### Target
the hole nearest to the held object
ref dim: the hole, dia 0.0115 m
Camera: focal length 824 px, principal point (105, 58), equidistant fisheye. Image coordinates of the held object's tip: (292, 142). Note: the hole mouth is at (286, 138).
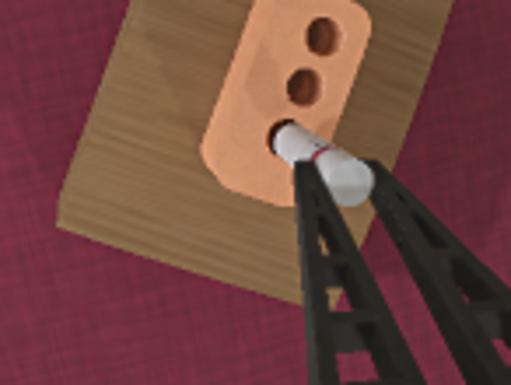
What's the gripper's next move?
It's lined up and straight, so push it straight in.
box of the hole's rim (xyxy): [267, 119, 305, 157]
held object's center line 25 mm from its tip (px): (317, 159)
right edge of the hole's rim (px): (305, 138)
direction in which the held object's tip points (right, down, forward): [-0.04, -0.08, 1.00]
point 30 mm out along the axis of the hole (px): (315, 158)
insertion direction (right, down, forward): [-0.04, -0.08, 1.00]
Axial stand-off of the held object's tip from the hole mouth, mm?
Unclear at this size: probably 0 to 24 mm. A closer look would help.
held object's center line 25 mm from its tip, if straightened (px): (317, 159)
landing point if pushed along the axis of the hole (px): (286, 138)
